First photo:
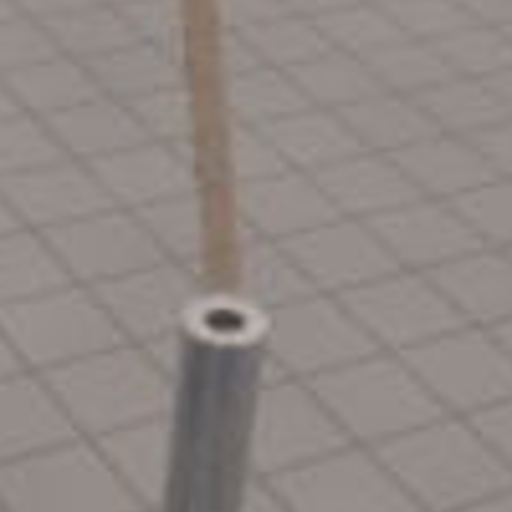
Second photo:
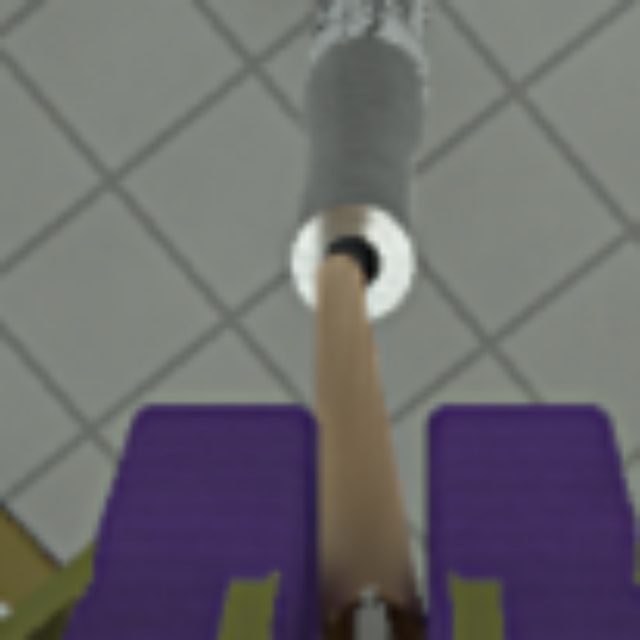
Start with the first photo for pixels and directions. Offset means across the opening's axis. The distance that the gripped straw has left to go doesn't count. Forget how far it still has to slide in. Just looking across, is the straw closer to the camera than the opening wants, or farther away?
closer
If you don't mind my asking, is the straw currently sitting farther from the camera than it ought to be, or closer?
closer
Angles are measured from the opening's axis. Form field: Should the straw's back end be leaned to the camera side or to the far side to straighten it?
The back end should be leaned 3° to the camera side.
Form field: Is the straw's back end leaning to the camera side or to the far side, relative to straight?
The back end leans 3° to the far side.
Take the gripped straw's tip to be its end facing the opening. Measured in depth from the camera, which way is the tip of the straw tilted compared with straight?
Toward the camera
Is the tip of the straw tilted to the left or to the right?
The tip is tilted to the right.
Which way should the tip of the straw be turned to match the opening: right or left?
Left
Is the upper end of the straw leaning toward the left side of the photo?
Yes
